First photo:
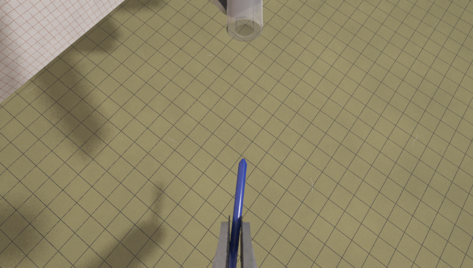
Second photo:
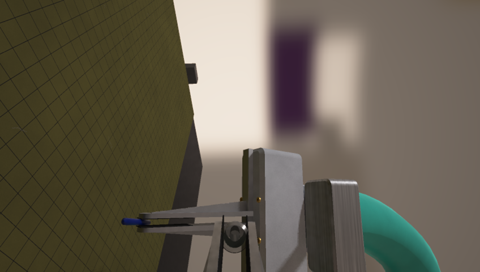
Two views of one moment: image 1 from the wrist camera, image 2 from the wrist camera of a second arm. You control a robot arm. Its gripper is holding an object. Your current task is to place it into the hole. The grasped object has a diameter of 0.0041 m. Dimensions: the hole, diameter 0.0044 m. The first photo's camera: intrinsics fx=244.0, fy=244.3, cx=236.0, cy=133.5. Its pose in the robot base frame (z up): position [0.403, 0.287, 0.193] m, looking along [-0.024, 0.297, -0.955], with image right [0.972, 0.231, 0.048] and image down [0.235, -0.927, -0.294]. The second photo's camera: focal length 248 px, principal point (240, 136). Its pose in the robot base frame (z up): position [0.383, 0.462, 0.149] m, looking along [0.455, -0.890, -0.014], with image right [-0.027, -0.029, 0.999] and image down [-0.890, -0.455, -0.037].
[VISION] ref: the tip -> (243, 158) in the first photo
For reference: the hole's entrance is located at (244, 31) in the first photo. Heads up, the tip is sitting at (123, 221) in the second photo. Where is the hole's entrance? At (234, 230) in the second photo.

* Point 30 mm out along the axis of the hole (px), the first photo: (243, 149)
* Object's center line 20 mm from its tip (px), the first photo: (238, 201)
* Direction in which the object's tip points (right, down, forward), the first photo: [0.11, -0.97, 0.22]
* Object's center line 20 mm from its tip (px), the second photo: (134, 221)
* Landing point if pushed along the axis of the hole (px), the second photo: (104, 224)
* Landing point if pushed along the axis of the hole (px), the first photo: (243, 116)

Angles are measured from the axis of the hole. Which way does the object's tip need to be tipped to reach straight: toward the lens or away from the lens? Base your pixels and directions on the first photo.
Away from the lens, by 2°.

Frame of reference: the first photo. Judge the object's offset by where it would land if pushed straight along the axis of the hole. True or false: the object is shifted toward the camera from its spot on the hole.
False

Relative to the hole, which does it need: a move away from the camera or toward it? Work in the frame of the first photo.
toward

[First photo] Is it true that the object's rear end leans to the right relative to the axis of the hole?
No

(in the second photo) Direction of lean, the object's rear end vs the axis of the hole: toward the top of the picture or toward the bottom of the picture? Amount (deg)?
5° down

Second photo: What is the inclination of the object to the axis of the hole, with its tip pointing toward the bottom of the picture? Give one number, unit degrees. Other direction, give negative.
-5
